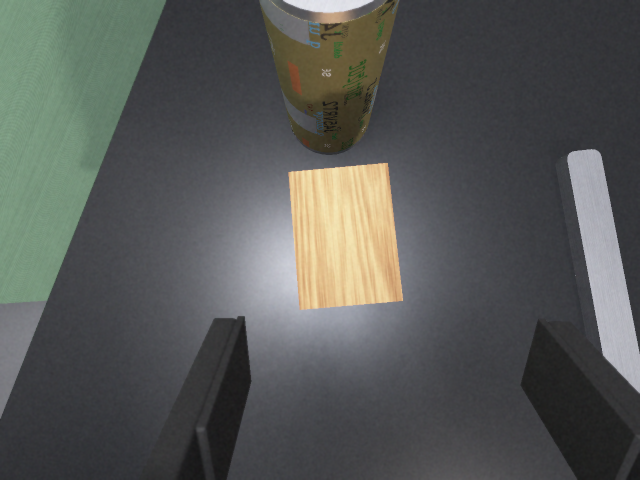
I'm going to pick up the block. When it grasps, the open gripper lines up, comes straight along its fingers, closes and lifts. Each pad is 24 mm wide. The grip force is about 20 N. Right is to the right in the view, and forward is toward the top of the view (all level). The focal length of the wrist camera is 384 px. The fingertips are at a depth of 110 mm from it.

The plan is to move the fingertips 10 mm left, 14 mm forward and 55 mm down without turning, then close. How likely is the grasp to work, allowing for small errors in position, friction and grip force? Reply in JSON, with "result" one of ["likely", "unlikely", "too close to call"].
{"result": "unlikely"}

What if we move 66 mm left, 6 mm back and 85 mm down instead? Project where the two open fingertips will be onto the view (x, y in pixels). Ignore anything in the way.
(154, 332) and (310, 334)

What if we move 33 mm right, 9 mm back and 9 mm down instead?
(361, 374) and (626, 378)
